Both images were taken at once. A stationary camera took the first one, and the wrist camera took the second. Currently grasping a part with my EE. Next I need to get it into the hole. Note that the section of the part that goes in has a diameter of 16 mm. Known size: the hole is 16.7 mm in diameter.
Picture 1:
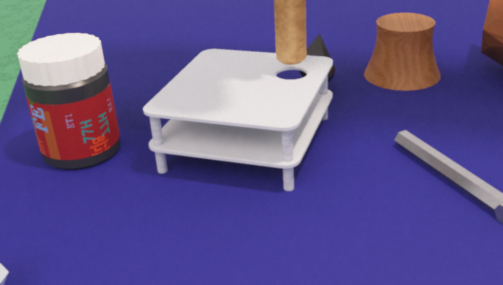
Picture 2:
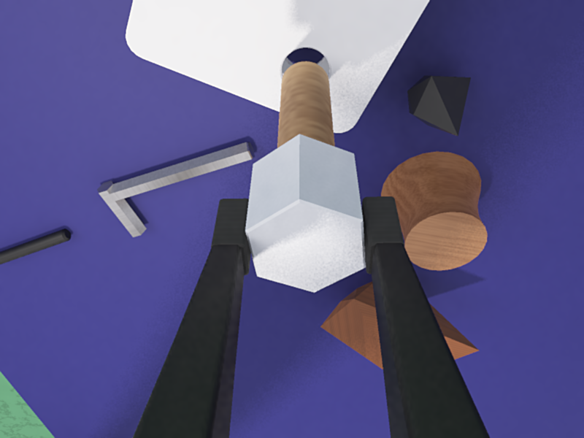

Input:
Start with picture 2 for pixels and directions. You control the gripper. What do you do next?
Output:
It's lined up and straight, so slide it straight in.
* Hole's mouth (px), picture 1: x=291, y=73
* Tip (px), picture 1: x=291, y=60
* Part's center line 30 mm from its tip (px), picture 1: x=289, y=4
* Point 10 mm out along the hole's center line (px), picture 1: x=291, y=55
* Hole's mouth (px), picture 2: x=305, y=71
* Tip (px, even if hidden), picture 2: x=305, y=81
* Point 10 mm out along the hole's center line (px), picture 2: x=305, y=85
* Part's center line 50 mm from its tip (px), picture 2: x=306, y=169
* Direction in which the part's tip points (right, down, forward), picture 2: [0.01, -0.66, 0.75]
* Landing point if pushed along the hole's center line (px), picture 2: x=305, y=71
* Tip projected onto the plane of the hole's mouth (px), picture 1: x=291, y=73
